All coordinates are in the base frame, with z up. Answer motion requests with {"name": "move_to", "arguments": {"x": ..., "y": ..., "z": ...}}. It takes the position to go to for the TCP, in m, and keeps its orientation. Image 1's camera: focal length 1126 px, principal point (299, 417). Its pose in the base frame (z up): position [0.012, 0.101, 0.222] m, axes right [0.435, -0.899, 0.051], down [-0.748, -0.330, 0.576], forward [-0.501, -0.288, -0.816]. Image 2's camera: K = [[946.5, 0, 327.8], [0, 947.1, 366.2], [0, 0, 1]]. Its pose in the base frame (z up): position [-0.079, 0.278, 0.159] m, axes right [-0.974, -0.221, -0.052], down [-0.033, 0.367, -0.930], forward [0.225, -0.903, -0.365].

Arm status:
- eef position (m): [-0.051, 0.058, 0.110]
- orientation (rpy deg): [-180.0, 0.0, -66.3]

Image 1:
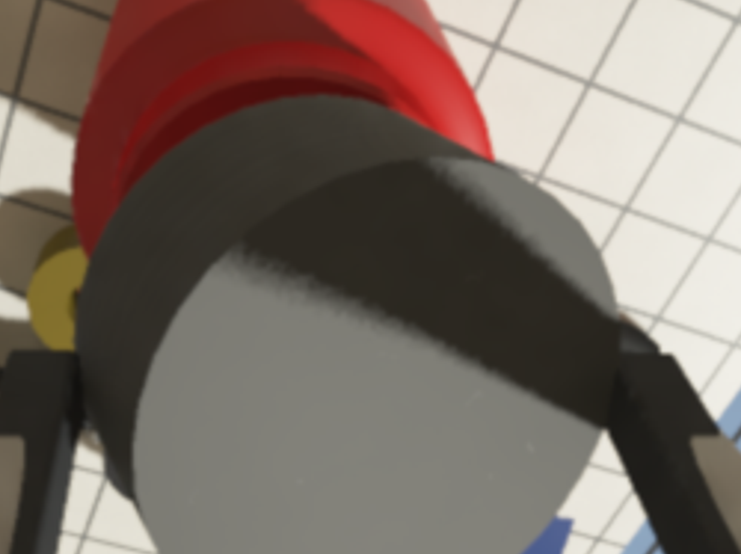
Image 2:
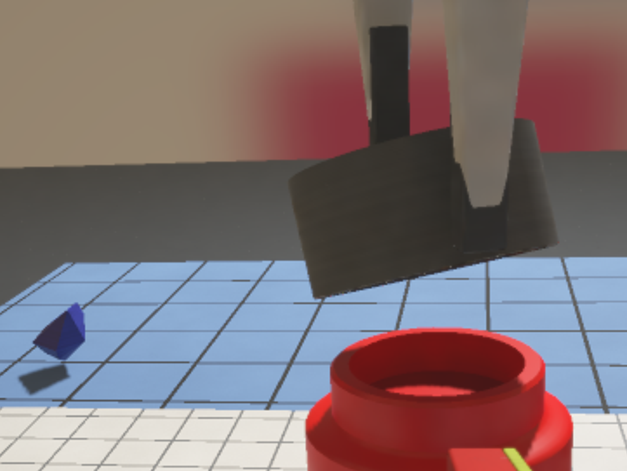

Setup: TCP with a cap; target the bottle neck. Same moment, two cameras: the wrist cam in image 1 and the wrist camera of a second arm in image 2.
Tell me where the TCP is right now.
[-0.051, 0.058, 0.110]

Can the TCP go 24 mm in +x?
{"name": "move_to", "arguments": {"x": -0.027, "y": 0.058, "z": 0.110}}

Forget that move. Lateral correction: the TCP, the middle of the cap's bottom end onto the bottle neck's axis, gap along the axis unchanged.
{"name": "move_to", "arguments": {"x": -0.051, "y": 0.058, "z": 0.110}}
